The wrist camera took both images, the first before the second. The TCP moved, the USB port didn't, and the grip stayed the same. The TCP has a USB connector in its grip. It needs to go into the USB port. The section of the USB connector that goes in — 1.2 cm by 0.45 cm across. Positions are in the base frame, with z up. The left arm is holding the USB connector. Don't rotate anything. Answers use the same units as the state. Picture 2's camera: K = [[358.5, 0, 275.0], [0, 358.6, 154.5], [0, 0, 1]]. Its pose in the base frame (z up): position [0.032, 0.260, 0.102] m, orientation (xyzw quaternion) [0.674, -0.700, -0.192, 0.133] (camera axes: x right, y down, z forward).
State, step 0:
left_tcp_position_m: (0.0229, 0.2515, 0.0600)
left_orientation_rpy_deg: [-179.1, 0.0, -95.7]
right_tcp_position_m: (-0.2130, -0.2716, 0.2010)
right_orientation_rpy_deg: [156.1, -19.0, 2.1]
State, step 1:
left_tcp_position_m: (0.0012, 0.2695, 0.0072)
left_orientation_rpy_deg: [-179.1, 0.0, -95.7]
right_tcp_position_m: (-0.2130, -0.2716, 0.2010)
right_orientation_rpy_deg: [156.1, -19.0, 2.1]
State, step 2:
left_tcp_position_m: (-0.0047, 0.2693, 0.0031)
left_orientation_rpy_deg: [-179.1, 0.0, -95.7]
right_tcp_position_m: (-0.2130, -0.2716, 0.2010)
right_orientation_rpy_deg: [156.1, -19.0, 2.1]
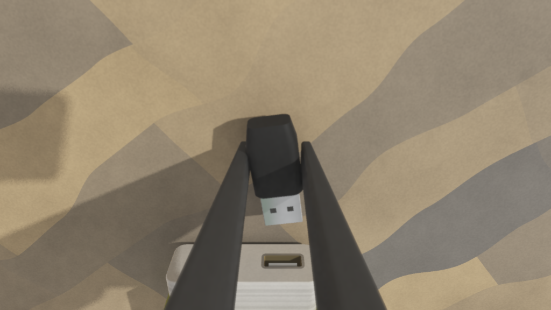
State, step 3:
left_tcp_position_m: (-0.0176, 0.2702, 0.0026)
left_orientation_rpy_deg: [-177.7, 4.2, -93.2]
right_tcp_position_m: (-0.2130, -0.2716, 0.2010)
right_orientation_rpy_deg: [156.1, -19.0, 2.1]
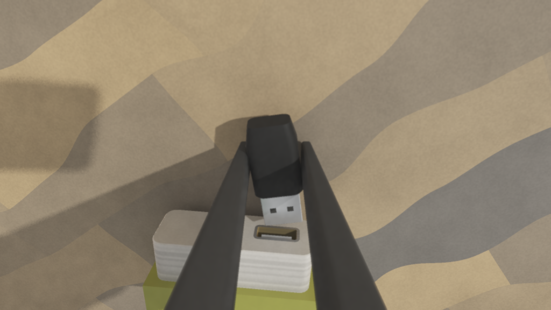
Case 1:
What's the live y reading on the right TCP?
-0.2716

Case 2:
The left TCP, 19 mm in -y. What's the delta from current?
(0.0000, -0.0190, 0.0000)
